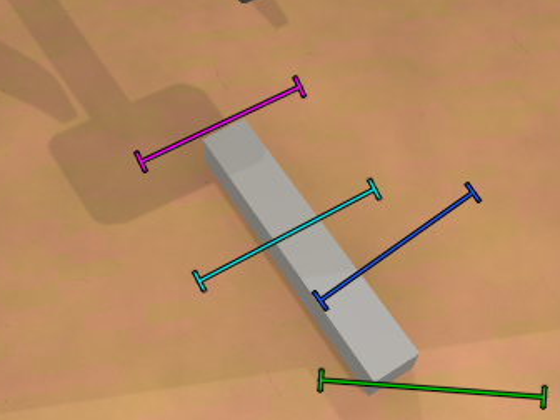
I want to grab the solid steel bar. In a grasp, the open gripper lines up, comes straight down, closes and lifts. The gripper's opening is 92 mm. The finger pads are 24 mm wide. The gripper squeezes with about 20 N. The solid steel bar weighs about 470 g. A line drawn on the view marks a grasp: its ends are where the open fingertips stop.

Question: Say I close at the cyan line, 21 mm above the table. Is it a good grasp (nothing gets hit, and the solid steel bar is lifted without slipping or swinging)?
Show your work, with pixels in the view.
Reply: Open fingertips: (199, 281) and (374, 189)
Way in: clear.
Between the pads: nothing. They close 2 mm short of it.
Answer: No
